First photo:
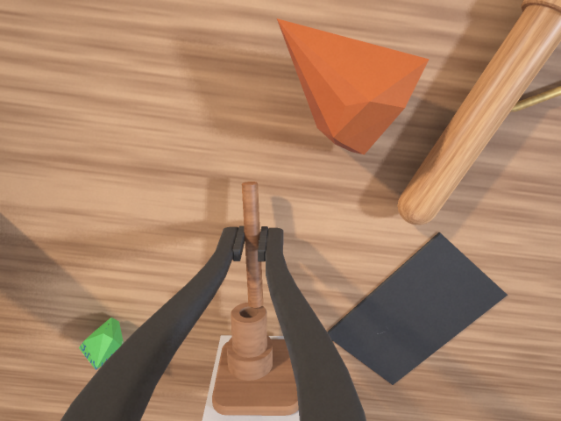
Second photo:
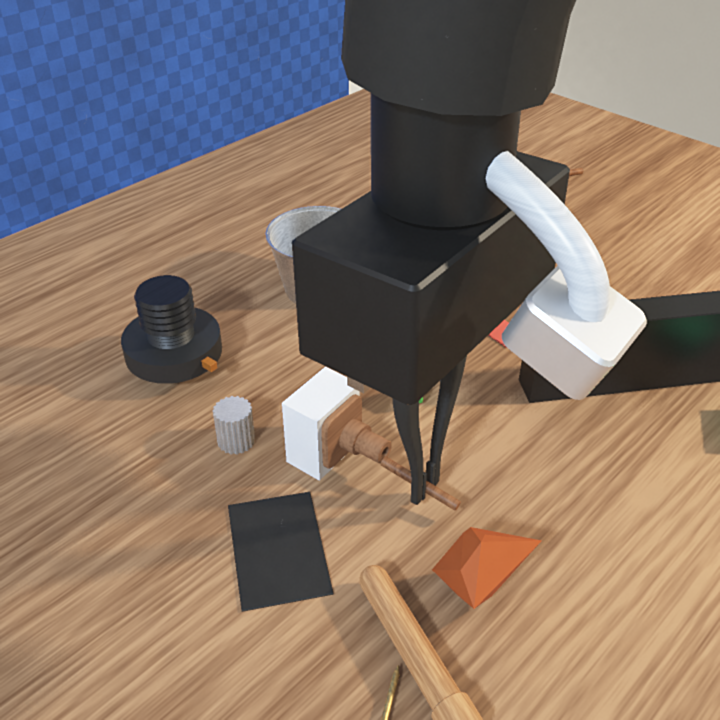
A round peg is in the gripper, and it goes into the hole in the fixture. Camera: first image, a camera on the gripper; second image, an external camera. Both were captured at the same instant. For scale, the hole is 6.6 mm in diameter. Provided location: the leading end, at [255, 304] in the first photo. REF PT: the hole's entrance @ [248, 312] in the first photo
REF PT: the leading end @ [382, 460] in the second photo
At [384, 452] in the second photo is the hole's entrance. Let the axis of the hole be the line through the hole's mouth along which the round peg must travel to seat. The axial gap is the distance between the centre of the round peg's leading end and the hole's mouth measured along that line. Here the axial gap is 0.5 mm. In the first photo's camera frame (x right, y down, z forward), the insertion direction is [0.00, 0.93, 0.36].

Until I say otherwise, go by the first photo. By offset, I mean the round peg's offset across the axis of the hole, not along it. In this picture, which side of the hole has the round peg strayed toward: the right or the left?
It has strayed toward the right.

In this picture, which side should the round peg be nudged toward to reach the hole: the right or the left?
It should be nudged toward the left.

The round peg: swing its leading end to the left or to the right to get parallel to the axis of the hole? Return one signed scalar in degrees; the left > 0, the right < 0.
1.4

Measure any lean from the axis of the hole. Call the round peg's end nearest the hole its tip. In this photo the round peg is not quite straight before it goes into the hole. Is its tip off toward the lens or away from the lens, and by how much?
Toward the lens, 7.7°

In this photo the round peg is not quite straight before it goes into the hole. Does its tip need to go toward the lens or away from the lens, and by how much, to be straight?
Away from the lens, 7.7°

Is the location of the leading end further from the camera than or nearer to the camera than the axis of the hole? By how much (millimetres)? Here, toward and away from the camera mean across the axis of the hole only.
Further, 3.4 mm

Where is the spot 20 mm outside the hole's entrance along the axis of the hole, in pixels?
[247, 261]

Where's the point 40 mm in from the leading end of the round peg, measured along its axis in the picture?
[250, 195]

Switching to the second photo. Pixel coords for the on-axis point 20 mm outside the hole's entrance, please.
[418, 470]

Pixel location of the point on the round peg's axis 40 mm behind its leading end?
[450, 501]

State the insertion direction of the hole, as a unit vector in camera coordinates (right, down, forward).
[-0.80, -0.38, 0.45]

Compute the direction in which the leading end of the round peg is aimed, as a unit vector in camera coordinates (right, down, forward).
[-0.82, -0.46, 0.34]

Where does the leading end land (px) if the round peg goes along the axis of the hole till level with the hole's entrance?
[382, 460]

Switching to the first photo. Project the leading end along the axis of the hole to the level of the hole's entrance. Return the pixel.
[255, 306]
